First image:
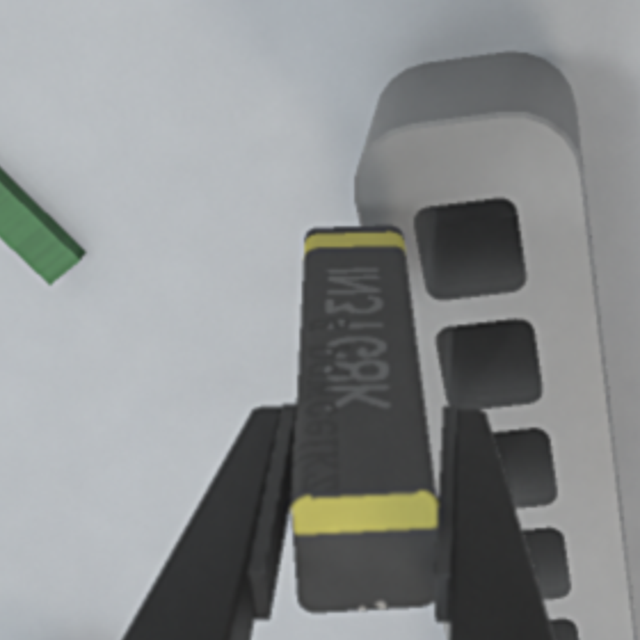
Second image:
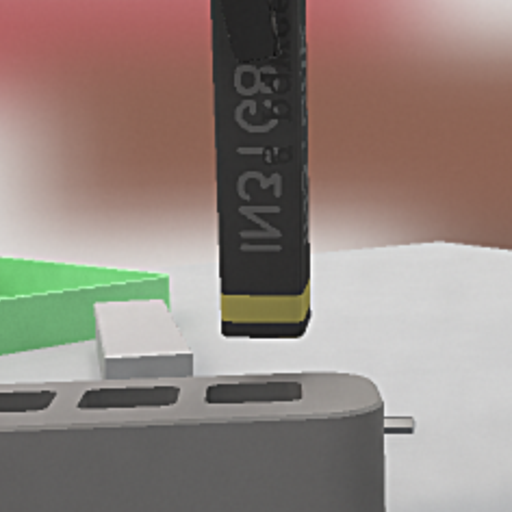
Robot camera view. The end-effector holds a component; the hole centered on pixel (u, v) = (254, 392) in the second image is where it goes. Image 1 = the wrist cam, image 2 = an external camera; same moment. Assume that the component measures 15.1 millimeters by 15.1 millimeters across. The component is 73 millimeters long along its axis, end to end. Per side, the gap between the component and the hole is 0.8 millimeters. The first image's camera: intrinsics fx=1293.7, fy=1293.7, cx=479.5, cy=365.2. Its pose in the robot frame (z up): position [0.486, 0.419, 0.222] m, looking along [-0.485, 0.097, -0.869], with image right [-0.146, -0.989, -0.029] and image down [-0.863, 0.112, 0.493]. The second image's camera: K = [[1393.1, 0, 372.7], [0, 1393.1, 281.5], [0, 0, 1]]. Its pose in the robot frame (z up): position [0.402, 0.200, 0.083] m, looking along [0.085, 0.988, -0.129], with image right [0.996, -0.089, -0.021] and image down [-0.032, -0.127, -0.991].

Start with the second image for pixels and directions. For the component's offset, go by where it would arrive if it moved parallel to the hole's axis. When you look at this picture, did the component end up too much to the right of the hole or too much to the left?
right
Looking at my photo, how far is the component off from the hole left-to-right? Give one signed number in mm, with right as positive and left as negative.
+2.7 mm
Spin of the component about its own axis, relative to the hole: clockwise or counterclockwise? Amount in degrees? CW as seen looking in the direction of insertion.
Clockwise, 9 degrees
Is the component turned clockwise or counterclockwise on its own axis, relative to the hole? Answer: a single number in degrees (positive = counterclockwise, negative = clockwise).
-9
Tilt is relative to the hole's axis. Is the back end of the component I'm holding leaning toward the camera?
Yes.
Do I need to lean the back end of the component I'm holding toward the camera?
No.
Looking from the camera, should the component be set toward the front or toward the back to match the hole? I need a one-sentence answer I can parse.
It should be set toward the front.
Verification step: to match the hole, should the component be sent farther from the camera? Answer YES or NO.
NO
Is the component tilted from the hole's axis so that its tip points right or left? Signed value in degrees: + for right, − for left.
0
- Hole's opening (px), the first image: [470, 250]
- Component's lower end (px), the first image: [355, 271]
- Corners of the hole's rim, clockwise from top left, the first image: [410, 208], [515, 195], [529, 290], [427, 302]
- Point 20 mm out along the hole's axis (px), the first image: [465, 307]
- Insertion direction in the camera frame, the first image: [0.03, -0.49, 0.87]
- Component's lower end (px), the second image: [267, 326]
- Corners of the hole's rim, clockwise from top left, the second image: [207, 384], [300, 381], [304, 400], [204, 404]
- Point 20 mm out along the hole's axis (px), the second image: [250, 278]
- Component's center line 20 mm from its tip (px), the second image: [264, 221]
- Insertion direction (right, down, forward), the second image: [0.02, 0.99, 0.13]
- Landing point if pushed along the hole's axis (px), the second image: [268, 372]
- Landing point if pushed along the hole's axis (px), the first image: [361, 247]
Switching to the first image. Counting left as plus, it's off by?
17.2 mm
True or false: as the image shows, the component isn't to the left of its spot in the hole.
False
